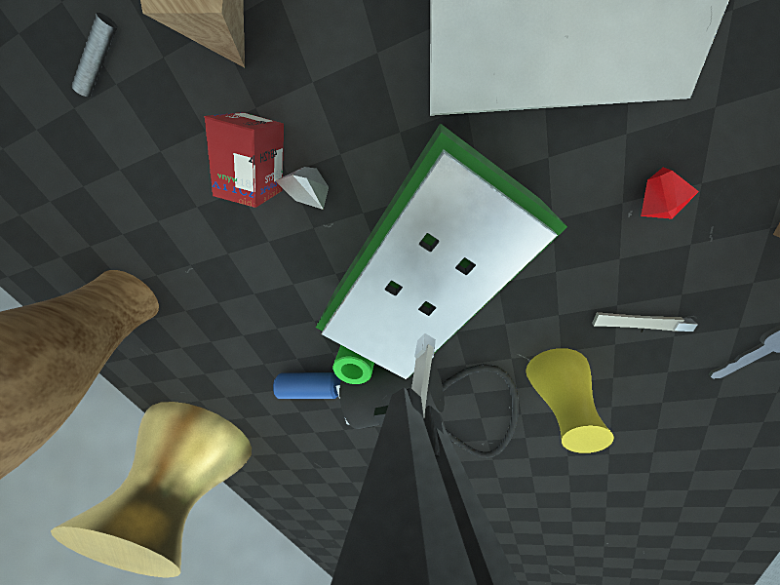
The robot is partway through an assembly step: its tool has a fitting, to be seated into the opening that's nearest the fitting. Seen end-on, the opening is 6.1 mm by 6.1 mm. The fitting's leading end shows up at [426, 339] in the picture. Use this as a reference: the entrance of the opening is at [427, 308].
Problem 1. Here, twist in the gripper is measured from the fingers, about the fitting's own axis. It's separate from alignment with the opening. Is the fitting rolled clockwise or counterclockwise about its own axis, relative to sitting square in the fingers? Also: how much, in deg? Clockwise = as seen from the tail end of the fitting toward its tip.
counterclockwise, 17°

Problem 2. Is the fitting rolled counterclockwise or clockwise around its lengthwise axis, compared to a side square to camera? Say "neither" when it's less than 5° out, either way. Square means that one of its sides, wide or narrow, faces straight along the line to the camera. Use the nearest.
clockwise

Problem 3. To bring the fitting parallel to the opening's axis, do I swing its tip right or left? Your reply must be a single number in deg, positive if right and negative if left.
-4

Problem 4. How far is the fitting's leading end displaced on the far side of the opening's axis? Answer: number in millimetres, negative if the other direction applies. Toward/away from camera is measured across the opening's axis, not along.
4.1

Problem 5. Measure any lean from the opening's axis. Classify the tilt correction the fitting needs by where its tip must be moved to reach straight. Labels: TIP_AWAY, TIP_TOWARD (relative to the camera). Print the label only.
TIP_AWAY

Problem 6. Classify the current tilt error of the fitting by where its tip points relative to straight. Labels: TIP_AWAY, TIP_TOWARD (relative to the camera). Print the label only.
TIP_TOWARD

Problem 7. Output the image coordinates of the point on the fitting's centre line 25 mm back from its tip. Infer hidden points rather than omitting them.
[419, 388]

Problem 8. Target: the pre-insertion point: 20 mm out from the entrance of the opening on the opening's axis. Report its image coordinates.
[426, 337]

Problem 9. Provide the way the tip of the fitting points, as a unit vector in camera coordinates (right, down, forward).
[0.20, -0.57, 0.80]

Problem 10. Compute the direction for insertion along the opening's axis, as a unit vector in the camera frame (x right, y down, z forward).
[0.13, -0.54, 0.83]

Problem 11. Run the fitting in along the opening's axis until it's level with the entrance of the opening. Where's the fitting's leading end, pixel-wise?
[427, 315]

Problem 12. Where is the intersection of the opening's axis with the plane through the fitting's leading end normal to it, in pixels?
[426, 332]
